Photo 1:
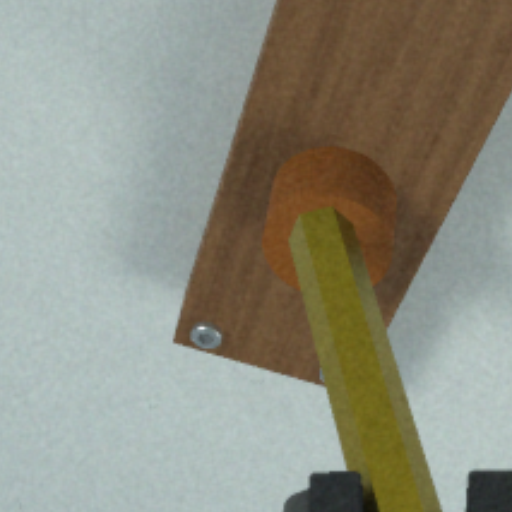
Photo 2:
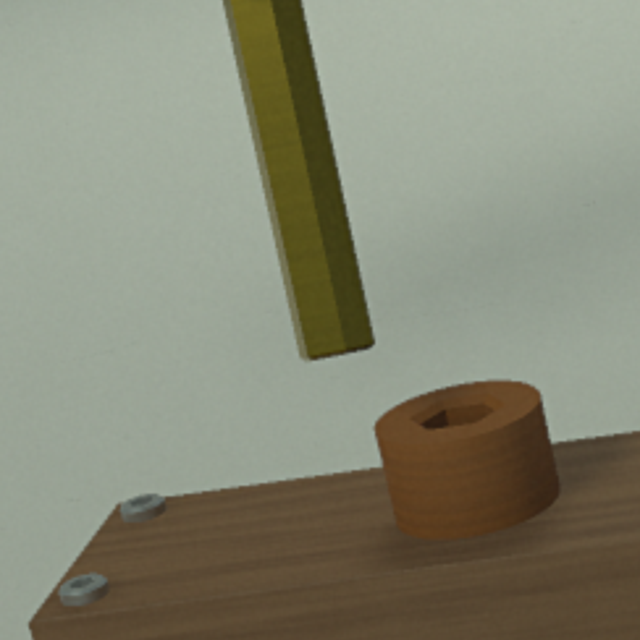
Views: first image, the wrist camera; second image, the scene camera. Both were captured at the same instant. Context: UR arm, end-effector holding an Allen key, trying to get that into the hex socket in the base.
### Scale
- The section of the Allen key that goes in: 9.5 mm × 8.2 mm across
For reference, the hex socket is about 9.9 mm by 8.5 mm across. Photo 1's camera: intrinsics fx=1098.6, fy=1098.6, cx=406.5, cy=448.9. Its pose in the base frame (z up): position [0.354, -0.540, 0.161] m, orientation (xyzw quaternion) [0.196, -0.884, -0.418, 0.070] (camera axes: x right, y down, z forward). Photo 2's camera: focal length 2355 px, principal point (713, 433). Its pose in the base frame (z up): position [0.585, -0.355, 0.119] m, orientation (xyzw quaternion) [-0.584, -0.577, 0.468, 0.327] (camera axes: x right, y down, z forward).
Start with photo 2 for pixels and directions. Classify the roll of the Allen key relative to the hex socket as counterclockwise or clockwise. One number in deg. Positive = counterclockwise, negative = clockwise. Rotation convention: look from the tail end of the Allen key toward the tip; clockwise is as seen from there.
-2.7

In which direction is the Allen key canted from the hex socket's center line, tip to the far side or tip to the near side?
near side

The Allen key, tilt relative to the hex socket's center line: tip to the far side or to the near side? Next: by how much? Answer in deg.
near side, 16.0°

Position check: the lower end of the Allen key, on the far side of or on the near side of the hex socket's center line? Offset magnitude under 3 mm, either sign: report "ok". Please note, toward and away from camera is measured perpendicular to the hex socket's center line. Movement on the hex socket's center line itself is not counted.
ok
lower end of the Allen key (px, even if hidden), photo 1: (319, 229)
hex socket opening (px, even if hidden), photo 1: (327, 248)
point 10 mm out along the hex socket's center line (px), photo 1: (321, 291)
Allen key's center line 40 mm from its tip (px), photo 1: (381, 447)
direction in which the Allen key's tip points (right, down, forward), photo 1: [-0.23, -0.78, 0.58]
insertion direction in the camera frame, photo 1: [0.04, -0.77, 0.64]
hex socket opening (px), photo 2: (457, 411)
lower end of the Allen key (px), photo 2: (338, 355)
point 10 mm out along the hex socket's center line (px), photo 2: (440, 334)
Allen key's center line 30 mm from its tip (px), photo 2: (284, 105)
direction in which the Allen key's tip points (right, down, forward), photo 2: [0.20, 0.98, 0.08]
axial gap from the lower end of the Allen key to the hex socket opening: 10.4 mm
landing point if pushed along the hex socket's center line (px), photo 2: (358, 436)
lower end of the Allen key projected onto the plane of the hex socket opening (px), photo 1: (326, 184)
